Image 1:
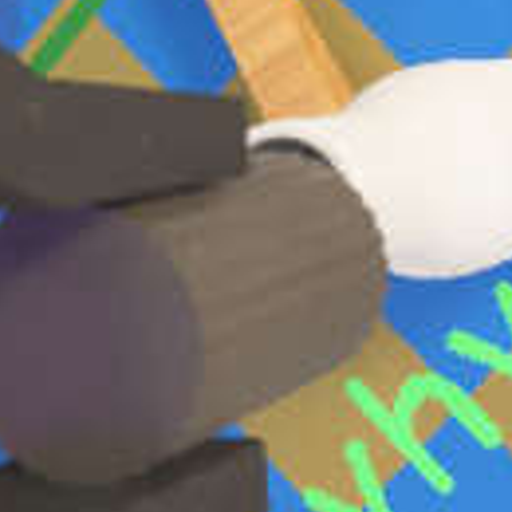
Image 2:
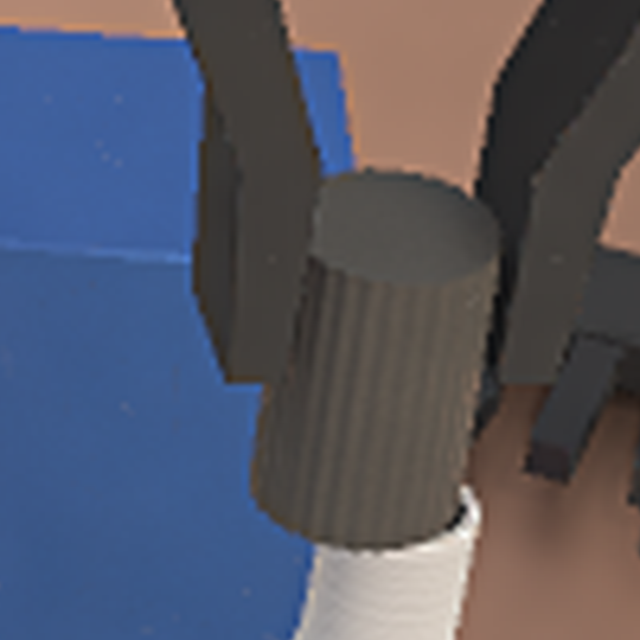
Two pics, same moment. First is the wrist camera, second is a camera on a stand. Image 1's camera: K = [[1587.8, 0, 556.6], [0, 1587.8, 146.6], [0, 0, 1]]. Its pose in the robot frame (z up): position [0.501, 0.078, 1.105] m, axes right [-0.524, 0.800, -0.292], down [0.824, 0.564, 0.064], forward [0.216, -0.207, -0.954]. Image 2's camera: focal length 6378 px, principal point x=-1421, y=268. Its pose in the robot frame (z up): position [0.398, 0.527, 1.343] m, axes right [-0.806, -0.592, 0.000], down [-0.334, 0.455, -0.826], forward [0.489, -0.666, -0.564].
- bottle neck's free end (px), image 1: x=283, y=204
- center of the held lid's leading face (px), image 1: x=282, y=266
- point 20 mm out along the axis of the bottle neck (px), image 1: x=156, y=231
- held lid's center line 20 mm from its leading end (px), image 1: x=155, y=313
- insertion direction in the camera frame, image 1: [0.29, -0.06, 0.95]
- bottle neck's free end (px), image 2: x=403, y=501
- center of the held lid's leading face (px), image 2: x=353, y=491
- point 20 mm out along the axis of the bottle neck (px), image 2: x=438, y=327
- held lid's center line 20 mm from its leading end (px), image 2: x=380, y=317
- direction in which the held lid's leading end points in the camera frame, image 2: [0.03, 0.82, 0.57]
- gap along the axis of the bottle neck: 1 mm
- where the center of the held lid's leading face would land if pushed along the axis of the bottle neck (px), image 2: x=351, y=502
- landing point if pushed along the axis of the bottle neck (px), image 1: x=289, y=263

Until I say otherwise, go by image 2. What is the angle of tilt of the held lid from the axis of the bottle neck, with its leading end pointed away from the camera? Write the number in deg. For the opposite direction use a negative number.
0.8

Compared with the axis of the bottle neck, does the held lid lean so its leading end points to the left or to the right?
right

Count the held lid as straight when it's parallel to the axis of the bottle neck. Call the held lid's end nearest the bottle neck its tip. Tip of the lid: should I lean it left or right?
Left.

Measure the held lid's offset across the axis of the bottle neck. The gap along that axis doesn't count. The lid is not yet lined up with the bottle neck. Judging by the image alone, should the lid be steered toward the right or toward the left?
Toward the right

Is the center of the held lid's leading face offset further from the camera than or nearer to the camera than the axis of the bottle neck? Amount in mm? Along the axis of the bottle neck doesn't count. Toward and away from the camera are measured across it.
nearer, 2 mm

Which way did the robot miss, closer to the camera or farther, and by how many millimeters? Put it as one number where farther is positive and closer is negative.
-2 mm
